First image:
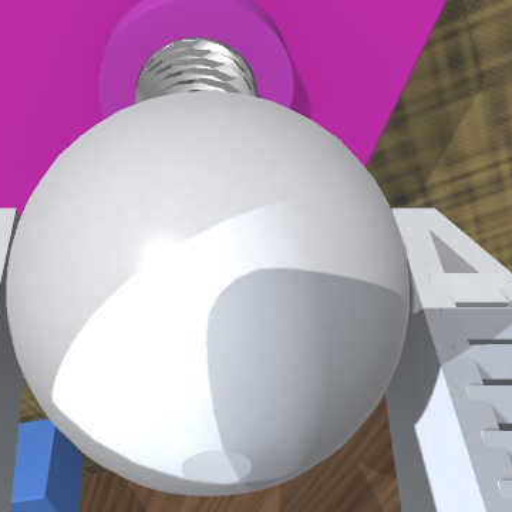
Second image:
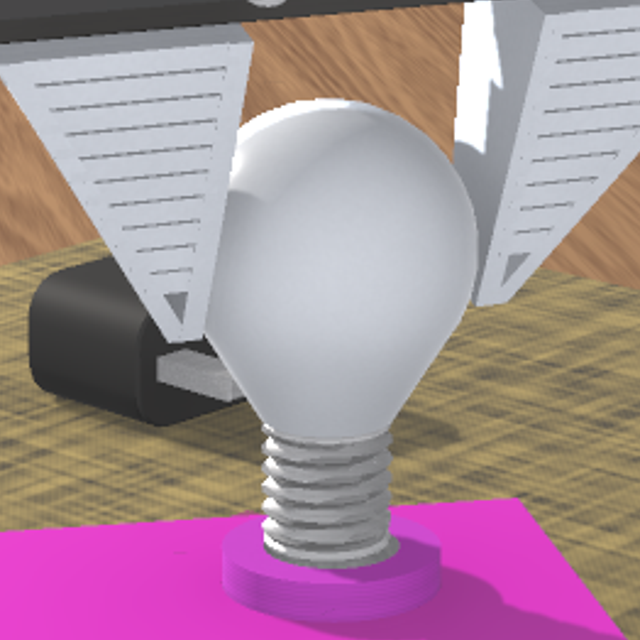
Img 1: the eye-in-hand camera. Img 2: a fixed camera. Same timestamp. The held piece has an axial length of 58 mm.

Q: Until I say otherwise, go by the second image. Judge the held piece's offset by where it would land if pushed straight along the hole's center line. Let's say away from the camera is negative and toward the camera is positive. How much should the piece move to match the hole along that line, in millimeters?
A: +0.7 mm

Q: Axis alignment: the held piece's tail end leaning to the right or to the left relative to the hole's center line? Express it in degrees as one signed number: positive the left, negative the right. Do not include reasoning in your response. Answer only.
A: 0
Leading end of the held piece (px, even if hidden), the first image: [194, 90]
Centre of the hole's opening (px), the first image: [196, 95]
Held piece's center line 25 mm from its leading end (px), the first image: [200, 198]
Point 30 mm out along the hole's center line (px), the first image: [204, 232]
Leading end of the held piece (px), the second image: [326, 541]
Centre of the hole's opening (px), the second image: [331, 544]
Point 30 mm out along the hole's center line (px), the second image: [332, 321]
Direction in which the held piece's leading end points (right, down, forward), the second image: [0.02, 0.94, 0.34]
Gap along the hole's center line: 0.1 mm
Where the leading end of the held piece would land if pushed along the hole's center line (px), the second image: [326, 542]
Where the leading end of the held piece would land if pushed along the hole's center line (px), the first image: [194, 89]

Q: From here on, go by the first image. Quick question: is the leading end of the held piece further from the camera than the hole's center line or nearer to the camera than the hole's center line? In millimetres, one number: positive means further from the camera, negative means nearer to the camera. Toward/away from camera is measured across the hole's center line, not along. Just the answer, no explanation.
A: -0.9

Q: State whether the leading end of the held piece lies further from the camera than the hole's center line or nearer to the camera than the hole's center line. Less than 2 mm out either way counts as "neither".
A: neither
